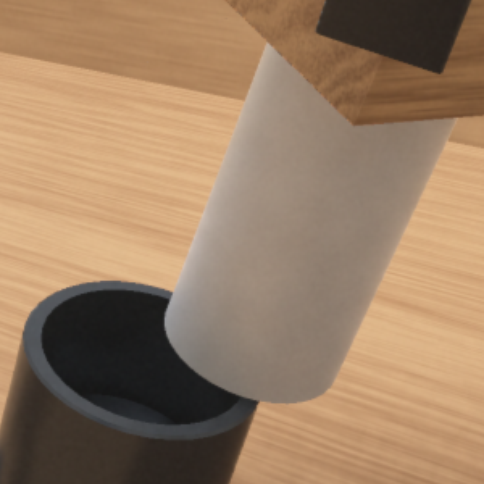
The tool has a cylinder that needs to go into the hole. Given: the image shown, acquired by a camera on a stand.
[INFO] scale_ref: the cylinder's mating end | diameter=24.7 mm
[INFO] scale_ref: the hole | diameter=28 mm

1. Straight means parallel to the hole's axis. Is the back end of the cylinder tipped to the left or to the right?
right
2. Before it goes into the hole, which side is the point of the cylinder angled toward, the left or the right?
It's angled toward the left.
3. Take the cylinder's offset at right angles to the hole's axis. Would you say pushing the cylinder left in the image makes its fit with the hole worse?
No
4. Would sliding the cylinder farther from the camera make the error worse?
Yes
